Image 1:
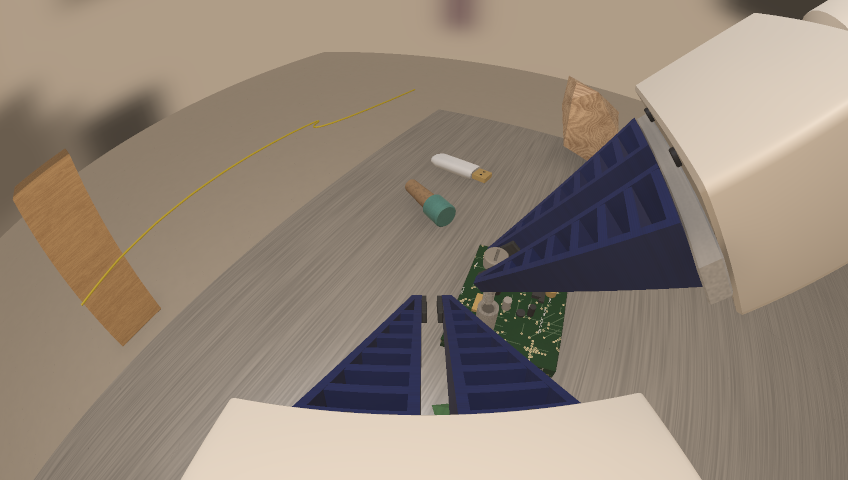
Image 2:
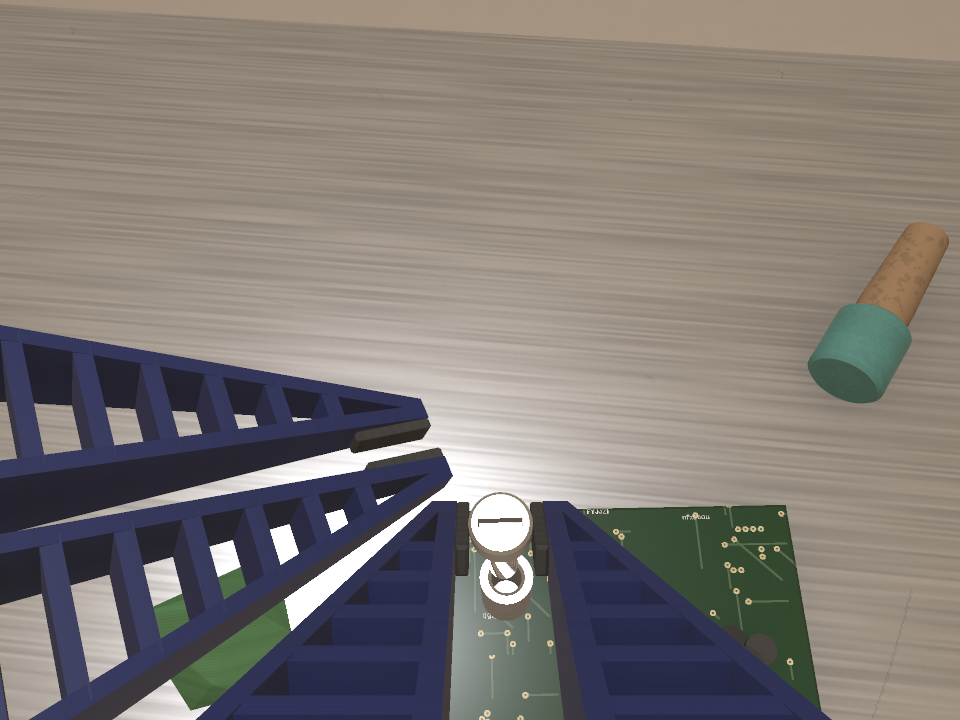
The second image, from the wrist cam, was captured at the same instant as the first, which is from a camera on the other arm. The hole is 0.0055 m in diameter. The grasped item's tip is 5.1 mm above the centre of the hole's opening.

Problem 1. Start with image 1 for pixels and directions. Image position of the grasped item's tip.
(487, 300)

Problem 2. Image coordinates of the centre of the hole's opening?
(488, 307)

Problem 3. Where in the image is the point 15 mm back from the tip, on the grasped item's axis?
(492, 277)

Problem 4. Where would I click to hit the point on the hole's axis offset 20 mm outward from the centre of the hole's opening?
(495, 276)

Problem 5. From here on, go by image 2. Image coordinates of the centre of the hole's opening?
(506, 577)

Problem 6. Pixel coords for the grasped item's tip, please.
(503, 565)

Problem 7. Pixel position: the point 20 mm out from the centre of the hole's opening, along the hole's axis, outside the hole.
(506, 549)

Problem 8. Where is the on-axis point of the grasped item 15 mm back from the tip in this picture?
(502, 543)

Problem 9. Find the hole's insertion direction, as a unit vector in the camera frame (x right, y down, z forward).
[0.02, 0.44, 0.90]

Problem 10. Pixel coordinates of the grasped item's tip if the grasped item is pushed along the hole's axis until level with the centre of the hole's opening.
(503, 572)

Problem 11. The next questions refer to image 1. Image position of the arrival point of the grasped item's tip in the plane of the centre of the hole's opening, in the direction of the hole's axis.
(486, 307)

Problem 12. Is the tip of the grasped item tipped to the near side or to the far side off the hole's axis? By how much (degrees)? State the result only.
far side, 1°

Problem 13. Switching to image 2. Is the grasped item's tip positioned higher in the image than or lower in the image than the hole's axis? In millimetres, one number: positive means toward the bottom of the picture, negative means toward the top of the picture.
-0.9

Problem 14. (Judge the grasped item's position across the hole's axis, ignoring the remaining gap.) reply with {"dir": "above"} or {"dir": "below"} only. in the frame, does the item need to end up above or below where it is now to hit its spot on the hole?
{"dir": "below"}
